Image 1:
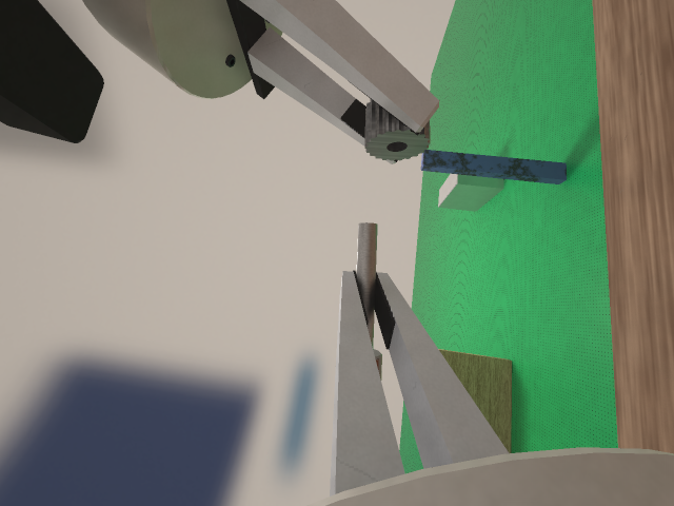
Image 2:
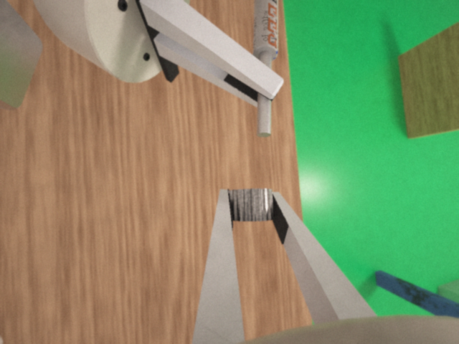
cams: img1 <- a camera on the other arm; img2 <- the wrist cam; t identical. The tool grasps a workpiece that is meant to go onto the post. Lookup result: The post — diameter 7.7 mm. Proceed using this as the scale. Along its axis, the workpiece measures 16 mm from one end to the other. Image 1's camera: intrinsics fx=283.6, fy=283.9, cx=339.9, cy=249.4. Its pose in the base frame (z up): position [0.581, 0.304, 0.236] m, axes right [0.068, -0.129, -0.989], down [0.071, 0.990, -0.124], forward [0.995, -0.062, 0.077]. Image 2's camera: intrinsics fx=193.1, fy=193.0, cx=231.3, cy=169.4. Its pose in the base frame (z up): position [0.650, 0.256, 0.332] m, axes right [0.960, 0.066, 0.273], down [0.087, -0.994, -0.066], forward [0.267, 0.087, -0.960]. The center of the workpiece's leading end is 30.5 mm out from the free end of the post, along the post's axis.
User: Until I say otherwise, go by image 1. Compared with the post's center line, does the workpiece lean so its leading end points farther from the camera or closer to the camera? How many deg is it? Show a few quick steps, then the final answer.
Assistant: Leading end at (396, 147)
10 mm back along its center line: (396, 123)
If it were straight, that would be at (397, 122)
The difference has a component of 0.7 px farther from the camera
At about 1.31 px/mm, that's 0.7 / 1.31 = 0.5 mm
Its back end leans asin(0.5 / 10) = 3° that way, so its leading end points closer to the camera
Final answer: 3 degrees closer

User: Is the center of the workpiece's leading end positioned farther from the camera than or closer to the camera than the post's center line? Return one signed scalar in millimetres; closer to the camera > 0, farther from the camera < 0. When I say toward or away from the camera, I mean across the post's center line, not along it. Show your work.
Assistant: Image 1: leading end at (396, 147), post at (368, 224)
Image 2: leading end at (250, 190), post at (263, 135)
Let g be the gap along the axis, d the offset away from image 1's camera, and s the offset to the right in image 1
s ≈ 10.3 mm
In image 1 it looks 30.6 mm out along the axis: 0.99 g - 0.16 d + 0.01 s = 30.6
In image 2 it looks -7.3 mm across the axis (right is positive): 0.87 d - 0.48 s = -7.3
Solving: g = 30.4 mm, d = -2.7 mm
Final answer: 2.7

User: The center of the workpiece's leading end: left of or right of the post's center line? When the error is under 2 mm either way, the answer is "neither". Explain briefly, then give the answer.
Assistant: Leading end at (396, 147), post at (368, 224)
Gap along the axis ≈ 30.5 mm
Pushed straight on, it lands at (394, 223)
Its miss has a component of 26.4 px right
Scale that way ≈ 2.57 px/mm
Offset = 26.4 / 2.57 = 10.3 mm
Final answer: Right

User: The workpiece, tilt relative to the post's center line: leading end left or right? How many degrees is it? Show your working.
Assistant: Leading end at (396, 147)
10 mm back along its center line: (396, 123)
If it were straight, that would be at (397, 122)
The difference has a component of 0.9 px left
At about 2.56 px/mm, that's 0.9 / 2.56 = 0.4 mm
Its back end leans asin(0.4 / 10) = 2° that way, so its leading end points right
Final answer: 2 degrees right
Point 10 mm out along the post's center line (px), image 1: (368, 199)
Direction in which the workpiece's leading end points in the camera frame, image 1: [-0.02, 0.99, -0.13]
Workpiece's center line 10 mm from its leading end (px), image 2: (250, 208)
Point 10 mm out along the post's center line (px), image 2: (263, 152)
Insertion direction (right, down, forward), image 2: [0.04, -0.98, 0.17]
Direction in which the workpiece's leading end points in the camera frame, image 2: [-0.02, -0.98, 0.18]
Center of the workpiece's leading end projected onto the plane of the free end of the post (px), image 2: (251, 139)
